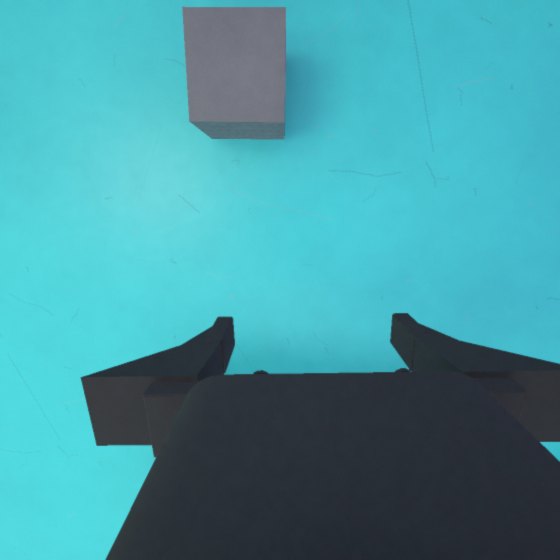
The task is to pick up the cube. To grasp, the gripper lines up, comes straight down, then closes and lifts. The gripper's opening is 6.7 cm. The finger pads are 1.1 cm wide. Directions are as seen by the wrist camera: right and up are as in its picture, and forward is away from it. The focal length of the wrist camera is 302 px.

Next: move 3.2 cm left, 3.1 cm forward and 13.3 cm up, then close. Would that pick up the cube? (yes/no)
yes

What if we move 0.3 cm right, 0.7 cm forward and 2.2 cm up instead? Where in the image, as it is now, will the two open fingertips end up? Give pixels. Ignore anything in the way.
(243, 280) and (391, 277)

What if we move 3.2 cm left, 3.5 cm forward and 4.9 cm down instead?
(185, 409) and (307, 408)

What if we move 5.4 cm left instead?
(109, 331) and (263, 328)

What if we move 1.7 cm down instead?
(234, 370) and (390, 368)

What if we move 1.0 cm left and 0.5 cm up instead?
(210, 320) and (366, 317)

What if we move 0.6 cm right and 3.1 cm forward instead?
(253, 321) and (380, 318)

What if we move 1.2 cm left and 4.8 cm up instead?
(205, 219) and (361, 215)
